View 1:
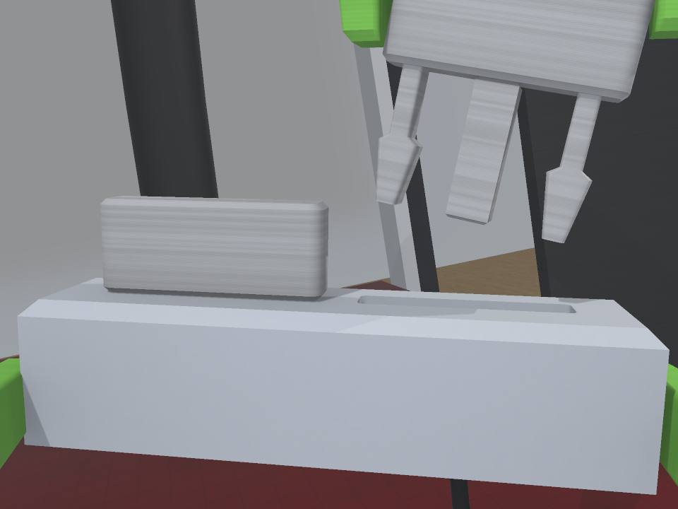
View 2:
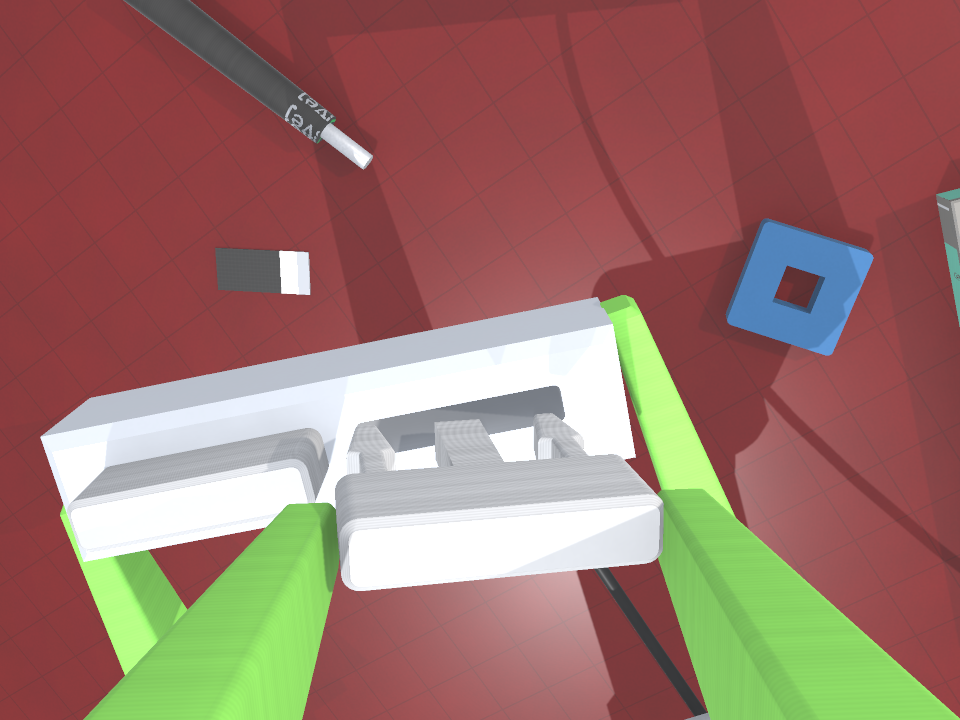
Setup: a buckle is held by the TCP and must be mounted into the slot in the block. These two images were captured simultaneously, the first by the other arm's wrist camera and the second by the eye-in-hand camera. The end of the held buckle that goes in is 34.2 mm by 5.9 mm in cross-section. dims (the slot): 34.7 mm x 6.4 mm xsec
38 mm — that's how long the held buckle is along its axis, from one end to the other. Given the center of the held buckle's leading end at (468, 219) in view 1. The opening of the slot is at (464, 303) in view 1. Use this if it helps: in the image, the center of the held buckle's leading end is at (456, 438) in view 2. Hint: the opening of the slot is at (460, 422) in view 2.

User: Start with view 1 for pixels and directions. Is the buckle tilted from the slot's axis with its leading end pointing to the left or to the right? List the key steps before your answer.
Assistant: Leading end at (468, 219)
30 mm back along its center line: (511, 32)
If it were straight, that would be at (476, 29)
The difference has a component of 35.0 px to the right
At about 6.55 px/mm, that's 35.0 / 6.55 = 5.3 mm
Its rear end leans asin(5.3 / 30) = 10° that way, so its leading end points to the left
So: Left

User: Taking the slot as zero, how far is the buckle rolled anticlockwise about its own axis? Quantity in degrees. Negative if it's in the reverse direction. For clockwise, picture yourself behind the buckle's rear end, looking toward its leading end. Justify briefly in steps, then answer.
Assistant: Across its leading end, its midline runs from (379, 199) to (564, 241)
Matched to the slot, that would run from (376, 200) to (562, 239)
So it's rolled about 11° clockwise
So: -11

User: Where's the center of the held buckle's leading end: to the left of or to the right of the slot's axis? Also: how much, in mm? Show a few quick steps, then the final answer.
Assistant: Leading end at (468, 219), slot at (464, 303)
Gap along the axis ≈ 13.6 mm
Pushed straight in, it lands at (464, 301)
Its miss has a component of 0.2 px to the right
Scale that way ≈ 6.15 px/mm
Offset = 0.2 / 6.15 = 0.0 mm
So: 0.0 mm

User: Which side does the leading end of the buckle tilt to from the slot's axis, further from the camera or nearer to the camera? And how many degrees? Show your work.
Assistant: If it were straight, the buckle would be seen about 84° from end-on
It's seen about 84° from end-on
Its rear end leans 84 - 84 = 0°
So: 0 deg

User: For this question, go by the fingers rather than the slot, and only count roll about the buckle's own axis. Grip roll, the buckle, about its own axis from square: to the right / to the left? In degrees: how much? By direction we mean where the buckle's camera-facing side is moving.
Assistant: 2 deg left

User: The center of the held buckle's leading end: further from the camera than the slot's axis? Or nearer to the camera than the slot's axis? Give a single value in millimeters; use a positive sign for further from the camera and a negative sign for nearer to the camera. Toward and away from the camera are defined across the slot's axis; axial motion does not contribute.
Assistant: +2.2

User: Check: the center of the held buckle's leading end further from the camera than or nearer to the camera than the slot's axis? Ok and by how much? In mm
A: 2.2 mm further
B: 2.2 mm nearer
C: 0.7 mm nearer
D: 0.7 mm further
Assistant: A
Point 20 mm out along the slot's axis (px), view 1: (469, 181)
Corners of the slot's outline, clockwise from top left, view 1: (360, 295), (570, 304), (578, 313), (356, 303)
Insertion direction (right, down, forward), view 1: [-0.01, 0.99, 0.15]
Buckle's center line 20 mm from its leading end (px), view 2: (480, 486)
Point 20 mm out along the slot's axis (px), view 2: (457, 466)
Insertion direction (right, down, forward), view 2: [0.00, -0.27, 0.96]
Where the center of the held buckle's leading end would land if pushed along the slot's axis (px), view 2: (458, 409)
